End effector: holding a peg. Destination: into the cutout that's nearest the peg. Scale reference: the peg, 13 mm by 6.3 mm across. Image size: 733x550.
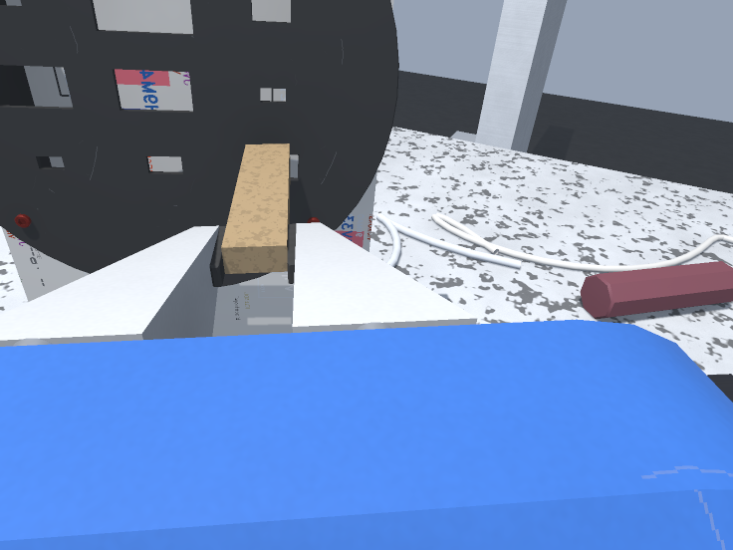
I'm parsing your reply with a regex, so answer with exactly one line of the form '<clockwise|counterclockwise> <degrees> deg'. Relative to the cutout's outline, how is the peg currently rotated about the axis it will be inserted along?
counterclockwise 3 deg
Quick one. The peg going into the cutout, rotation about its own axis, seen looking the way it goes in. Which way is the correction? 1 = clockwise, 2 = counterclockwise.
1
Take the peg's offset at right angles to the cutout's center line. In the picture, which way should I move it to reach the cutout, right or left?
right
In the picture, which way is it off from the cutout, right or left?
left
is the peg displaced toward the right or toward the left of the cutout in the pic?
toward the left
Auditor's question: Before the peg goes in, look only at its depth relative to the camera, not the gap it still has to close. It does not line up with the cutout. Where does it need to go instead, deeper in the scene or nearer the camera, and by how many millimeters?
Deeper in the scene, 5 mm
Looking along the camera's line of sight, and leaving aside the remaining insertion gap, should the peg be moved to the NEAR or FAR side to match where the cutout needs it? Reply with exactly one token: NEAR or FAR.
FAR
